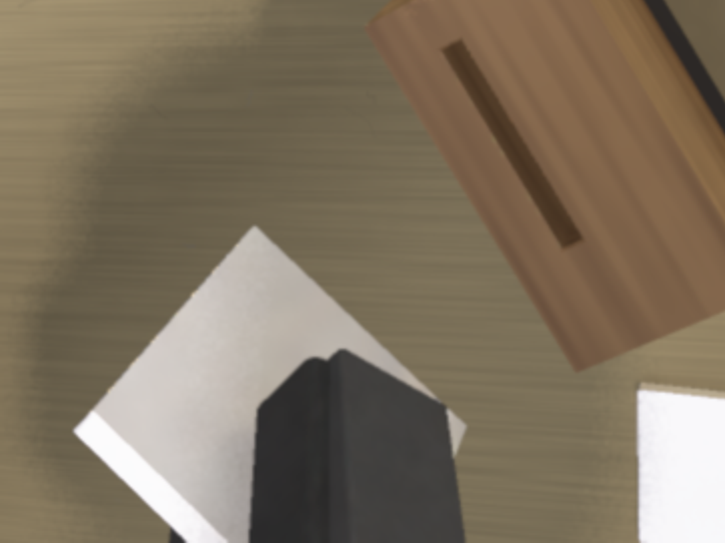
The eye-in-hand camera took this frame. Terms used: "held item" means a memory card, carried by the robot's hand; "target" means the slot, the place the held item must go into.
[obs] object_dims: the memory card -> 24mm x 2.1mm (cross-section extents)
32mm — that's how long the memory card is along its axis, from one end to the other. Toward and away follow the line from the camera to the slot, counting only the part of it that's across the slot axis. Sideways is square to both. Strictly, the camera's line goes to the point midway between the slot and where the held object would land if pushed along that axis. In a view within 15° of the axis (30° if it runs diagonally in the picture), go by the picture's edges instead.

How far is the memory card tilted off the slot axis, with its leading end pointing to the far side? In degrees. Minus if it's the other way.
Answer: 3
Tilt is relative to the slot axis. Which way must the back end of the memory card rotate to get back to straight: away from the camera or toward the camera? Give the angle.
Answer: Away from the camera, 3°
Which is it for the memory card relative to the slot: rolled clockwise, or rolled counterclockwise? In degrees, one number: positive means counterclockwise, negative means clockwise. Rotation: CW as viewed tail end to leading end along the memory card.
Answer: 17
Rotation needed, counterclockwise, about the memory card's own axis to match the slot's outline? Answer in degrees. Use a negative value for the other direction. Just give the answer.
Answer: -17
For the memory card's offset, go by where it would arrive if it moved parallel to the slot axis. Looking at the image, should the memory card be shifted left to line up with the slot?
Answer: No
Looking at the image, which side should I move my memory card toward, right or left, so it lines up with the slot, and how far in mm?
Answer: Right, 4 mm
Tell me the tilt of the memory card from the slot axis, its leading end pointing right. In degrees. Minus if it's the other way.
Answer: -1
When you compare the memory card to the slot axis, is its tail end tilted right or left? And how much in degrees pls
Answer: 1 degree right
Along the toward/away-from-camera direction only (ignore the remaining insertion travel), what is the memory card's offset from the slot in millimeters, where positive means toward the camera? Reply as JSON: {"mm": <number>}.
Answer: {"mm": -6}
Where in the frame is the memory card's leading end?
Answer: (352, 331)
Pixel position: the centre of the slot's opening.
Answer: (511, 145)
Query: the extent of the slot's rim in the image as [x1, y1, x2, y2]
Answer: [440, 40, 582, 249]
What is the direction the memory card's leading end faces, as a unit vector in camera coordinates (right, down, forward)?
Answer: [0.27, -0.19, 0.94]
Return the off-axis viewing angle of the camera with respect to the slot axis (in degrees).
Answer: 25
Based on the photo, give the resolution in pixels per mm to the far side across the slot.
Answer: 8.8
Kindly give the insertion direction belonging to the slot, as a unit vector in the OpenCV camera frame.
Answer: [0.31, -0.24, 0.92]
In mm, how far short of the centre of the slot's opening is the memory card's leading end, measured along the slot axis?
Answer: 36 mm
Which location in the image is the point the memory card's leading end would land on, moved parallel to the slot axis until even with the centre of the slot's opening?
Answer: (455, 168)
